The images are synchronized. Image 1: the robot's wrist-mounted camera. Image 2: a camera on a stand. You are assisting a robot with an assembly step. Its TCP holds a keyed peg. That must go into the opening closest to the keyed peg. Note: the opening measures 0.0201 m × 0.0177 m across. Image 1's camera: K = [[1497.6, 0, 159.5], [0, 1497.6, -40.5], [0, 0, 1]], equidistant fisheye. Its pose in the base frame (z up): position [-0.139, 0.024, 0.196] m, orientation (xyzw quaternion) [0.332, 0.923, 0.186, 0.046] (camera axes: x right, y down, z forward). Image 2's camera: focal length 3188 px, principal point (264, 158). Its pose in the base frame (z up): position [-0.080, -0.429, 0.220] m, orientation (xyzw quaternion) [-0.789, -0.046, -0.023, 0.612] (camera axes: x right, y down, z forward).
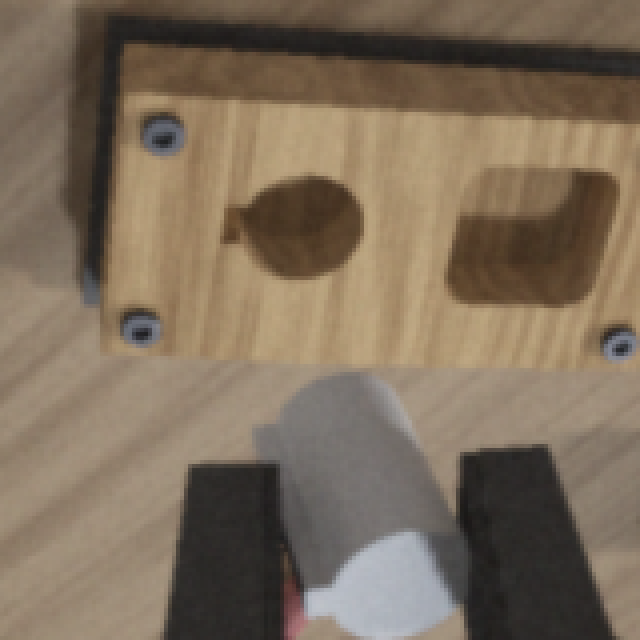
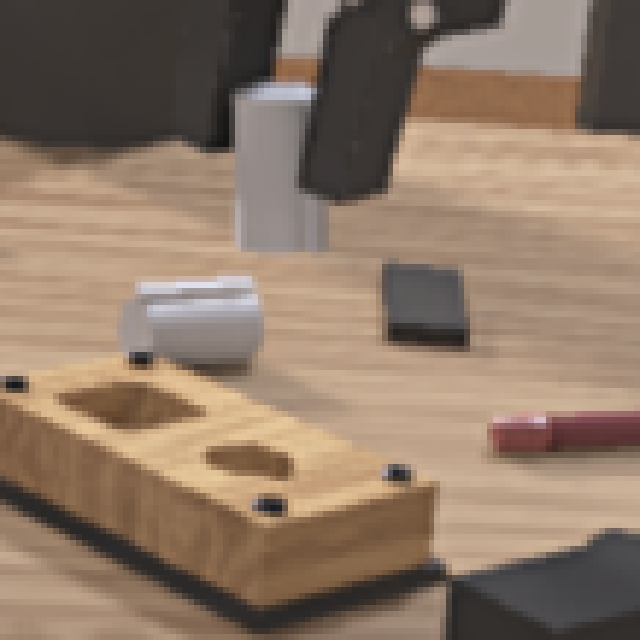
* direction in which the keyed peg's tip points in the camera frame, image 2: [0.01, 0.98, 0.21]

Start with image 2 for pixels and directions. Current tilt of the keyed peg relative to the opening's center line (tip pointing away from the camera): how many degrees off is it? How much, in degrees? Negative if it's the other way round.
-2

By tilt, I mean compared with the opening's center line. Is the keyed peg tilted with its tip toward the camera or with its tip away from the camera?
It's tilted 2° with its tip toward the camera.
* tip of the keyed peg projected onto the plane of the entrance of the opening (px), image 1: (297, 237)

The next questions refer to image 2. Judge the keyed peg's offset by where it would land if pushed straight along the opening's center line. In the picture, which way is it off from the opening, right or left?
right
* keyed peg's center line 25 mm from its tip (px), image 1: (395, 566)
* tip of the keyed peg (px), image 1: (338, 425)
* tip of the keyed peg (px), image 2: (277, 245)

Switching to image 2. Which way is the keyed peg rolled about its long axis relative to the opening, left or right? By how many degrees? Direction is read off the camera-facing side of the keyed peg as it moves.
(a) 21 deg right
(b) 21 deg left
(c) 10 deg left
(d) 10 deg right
d
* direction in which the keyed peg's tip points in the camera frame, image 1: [-0.14, -0.34, 0.93]
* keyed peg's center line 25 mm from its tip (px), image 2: (276, 110)

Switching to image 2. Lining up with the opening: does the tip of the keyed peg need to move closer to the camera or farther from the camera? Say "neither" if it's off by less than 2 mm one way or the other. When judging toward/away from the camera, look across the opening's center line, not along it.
neither
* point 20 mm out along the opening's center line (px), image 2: (258, 357)
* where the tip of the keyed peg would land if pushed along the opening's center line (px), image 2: (256, 459)
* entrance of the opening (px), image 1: (302, 228)
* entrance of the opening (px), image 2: (248, 459)
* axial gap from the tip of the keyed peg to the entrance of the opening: 41 mm

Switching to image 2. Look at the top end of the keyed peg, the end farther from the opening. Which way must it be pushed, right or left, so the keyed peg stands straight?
Right

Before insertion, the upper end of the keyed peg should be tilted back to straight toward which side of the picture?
Right
